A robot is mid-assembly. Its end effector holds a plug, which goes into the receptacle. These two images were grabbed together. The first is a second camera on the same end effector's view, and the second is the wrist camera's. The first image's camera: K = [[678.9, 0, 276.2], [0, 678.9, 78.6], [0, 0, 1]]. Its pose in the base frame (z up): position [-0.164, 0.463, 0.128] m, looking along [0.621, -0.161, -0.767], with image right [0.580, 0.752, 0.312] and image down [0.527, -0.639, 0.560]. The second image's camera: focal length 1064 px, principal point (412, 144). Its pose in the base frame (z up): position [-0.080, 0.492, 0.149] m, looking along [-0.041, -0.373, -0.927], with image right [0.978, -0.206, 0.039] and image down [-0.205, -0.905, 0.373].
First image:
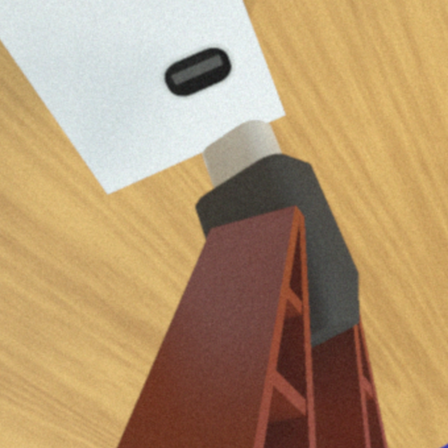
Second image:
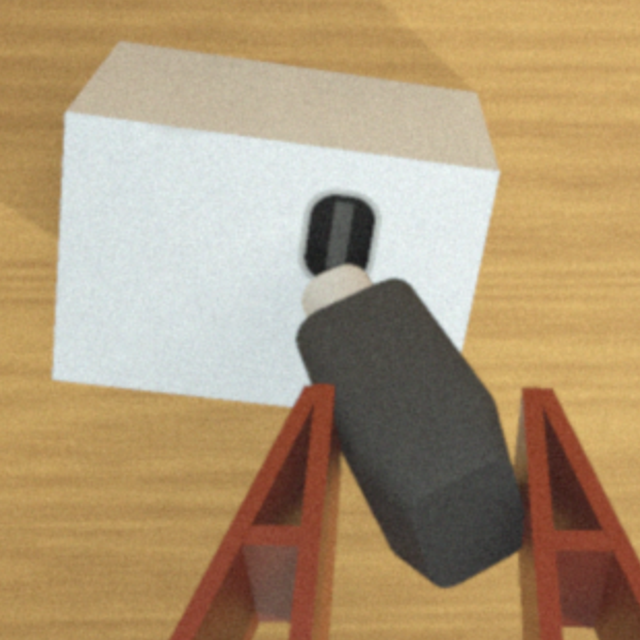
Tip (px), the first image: (236, 139)
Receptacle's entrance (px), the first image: (198, 72)
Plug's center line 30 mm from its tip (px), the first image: (307, 325)
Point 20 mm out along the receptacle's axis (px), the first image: (226, 142)
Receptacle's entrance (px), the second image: (339, 239)
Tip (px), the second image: (340, 310)
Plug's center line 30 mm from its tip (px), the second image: (461, 507)
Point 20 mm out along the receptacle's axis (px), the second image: (334, 323)
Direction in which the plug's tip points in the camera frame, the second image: [-0.40, -0.43, 0.81]
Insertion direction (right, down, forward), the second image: [-0.04, -0.37, 0.93]
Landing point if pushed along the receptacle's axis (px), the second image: (344, 228)
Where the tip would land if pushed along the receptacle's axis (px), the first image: (206, 70)
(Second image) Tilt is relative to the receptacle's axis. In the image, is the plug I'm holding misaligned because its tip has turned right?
No
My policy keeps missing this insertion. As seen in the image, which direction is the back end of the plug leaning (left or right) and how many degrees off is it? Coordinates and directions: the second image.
Right, 21 degrees
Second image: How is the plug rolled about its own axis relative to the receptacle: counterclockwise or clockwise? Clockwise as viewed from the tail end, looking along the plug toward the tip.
Counterclockwise
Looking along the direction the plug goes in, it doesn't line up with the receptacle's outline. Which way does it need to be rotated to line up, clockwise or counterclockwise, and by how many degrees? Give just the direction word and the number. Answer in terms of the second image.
clockwise 24
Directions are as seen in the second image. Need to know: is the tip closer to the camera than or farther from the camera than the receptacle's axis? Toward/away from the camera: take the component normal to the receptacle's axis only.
Closer
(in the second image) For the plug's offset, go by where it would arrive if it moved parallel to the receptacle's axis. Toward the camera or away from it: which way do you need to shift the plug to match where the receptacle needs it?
Away
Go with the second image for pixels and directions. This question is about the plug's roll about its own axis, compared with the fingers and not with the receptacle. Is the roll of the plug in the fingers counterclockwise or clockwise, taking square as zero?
Counterclockwise
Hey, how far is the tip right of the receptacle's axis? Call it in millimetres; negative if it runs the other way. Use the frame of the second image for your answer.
0.6
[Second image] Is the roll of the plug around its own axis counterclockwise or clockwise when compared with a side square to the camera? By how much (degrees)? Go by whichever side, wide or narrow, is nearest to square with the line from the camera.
Clockwise, 10°
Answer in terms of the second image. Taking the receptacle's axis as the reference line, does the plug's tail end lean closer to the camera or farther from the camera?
Farther
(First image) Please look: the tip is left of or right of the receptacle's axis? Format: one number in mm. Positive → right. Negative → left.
1.5
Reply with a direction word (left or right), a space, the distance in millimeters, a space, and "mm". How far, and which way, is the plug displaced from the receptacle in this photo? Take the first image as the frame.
right 1.5 mm
